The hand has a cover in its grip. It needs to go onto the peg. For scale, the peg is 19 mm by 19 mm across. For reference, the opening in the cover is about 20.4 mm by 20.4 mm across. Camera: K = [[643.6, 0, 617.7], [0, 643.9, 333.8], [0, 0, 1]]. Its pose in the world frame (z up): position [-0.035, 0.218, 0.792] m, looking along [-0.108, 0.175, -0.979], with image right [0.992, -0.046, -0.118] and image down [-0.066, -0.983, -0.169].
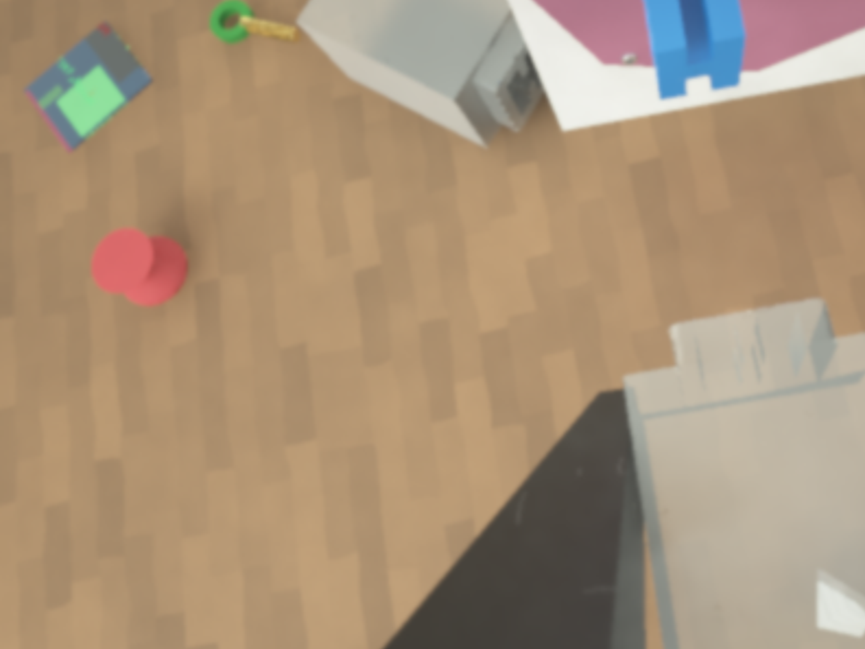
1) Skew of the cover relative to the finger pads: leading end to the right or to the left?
left

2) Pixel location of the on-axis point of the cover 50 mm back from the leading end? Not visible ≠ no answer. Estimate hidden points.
(800,586)

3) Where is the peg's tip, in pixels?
(699,70)

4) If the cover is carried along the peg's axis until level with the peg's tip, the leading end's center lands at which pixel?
(700,84)

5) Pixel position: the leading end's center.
(743,337)

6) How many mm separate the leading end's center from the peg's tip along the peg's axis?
60 mm

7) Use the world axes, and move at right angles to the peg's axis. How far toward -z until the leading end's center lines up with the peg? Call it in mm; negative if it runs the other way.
-6

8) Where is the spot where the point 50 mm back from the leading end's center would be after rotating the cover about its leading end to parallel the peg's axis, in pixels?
(786,582)

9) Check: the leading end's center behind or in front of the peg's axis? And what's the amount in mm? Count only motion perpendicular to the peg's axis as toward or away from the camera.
behind, 6 mm

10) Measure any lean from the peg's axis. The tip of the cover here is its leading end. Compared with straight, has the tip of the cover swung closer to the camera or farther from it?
farther

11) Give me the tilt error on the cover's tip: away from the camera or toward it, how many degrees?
Away from the camera, 10.9°

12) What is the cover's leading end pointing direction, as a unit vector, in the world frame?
[-0.11, 0.97, -0.19]

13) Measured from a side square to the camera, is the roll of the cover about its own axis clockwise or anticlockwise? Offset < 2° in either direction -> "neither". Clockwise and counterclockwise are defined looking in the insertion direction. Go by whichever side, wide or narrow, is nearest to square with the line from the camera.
clockwise

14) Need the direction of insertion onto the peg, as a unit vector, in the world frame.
[-0.09, 1.00, 0.00]

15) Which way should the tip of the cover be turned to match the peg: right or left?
Right

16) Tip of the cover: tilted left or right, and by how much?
Left by 2.8°

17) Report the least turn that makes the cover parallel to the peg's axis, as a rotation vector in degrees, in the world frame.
[11, 1, -2]
